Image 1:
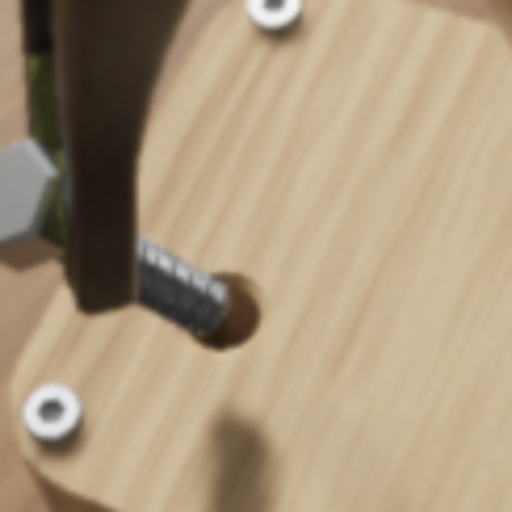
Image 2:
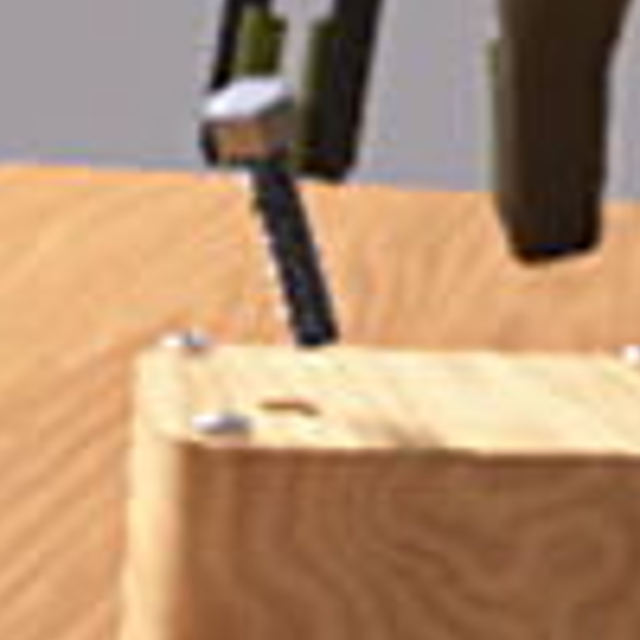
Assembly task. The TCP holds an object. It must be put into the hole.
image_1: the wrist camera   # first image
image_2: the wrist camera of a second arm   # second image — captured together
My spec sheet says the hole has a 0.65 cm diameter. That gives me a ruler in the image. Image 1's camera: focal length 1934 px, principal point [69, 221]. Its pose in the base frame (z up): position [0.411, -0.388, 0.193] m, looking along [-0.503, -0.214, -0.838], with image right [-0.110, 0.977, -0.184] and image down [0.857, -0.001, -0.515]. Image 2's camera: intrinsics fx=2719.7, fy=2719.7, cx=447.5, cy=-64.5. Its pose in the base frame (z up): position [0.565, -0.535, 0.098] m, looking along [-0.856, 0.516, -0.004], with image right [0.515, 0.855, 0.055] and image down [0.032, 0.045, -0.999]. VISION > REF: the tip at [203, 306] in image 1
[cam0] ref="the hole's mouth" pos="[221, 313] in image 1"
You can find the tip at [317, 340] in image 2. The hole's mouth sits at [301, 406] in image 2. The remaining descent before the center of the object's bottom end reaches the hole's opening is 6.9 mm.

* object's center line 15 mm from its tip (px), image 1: [95, 246]
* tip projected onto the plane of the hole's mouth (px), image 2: [313, 412]
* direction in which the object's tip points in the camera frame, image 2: [0.23, 0.91, 0.35]
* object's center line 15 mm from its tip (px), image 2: [277, 202]
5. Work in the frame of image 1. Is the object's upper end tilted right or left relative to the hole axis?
left
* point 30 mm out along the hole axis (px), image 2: [318, 96]
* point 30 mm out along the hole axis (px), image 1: [172, 112]
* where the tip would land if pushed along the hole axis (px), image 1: [214, 346]
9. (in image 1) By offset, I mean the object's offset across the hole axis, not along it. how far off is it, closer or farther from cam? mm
closer, 3 mm
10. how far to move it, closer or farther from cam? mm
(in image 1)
farther, 3 mm
